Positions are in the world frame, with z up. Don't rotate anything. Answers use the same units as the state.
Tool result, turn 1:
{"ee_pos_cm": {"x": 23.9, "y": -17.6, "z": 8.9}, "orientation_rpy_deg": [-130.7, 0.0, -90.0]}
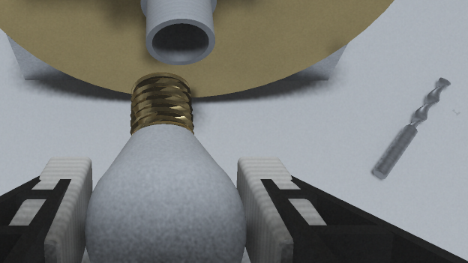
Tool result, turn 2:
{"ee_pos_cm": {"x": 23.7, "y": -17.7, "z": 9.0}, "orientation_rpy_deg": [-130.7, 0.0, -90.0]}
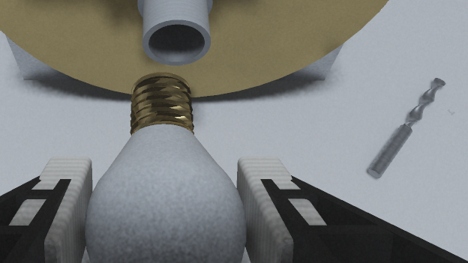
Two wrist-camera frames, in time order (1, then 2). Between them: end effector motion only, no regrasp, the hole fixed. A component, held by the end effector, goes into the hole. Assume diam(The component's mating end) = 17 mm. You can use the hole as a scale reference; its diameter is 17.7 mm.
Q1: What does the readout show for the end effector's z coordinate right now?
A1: 9.0 cm
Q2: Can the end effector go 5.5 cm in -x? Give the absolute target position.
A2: {"x": 18.2, "y": -17.7, "z": 9.0}
